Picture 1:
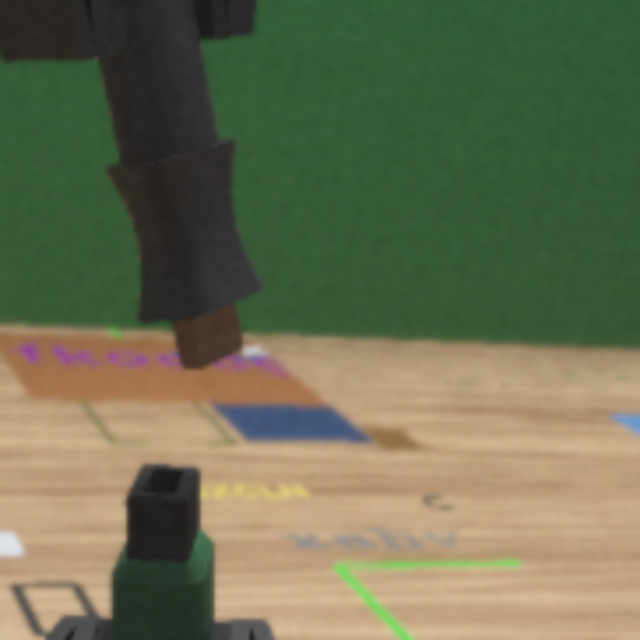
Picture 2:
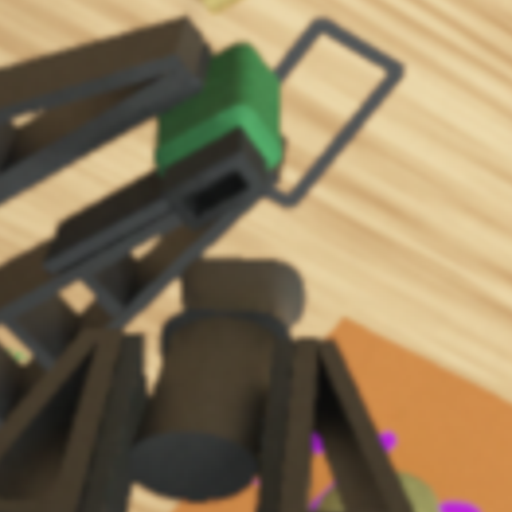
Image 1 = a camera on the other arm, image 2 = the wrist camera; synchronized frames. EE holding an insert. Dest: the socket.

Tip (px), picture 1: x=213, y=359
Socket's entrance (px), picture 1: x=163, y=480
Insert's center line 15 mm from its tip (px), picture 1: x=179, y=194
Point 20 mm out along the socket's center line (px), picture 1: x=162, y=267
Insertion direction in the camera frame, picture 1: [-0.03, 0.91, 0.42]
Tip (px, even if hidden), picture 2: x=248, y=275
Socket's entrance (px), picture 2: x=215, y=194
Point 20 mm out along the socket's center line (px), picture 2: x=210, y=297
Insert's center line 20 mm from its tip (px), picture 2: x=224, y=355
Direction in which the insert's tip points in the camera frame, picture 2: [0.05, -0.44, 0.90]
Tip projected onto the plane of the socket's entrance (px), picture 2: x=249, y=217
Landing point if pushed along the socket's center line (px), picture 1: x=212, y=477
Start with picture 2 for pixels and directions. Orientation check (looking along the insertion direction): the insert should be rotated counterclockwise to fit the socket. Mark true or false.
True
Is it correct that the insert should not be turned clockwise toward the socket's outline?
Yes
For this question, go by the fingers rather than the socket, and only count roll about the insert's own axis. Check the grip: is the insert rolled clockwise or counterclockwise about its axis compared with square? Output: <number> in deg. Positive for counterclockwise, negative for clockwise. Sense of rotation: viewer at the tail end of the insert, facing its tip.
1
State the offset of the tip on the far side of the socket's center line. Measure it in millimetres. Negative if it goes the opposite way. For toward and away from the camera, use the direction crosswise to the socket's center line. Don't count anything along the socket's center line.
3
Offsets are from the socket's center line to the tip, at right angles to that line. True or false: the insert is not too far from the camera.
False
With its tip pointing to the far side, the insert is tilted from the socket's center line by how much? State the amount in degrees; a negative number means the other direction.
10
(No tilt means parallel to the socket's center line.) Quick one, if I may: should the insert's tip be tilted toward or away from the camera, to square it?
Toward
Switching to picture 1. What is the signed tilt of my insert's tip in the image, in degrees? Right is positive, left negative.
12°
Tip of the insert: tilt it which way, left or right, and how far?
12° to the left
